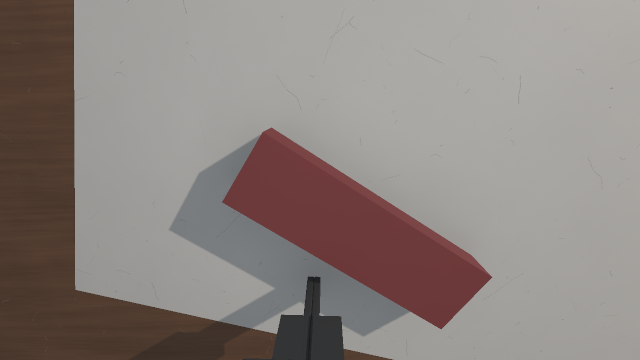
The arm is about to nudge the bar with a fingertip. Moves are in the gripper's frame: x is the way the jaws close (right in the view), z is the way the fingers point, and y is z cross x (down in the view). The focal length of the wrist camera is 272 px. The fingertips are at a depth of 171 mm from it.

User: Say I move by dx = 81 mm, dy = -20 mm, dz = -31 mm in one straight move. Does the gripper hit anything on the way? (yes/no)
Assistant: yes

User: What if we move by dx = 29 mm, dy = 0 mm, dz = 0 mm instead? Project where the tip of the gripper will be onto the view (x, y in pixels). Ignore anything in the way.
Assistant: [360, 287]

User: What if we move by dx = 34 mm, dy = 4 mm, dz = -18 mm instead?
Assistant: [372, 315]

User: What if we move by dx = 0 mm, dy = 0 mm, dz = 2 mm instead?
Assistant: [314, 284]
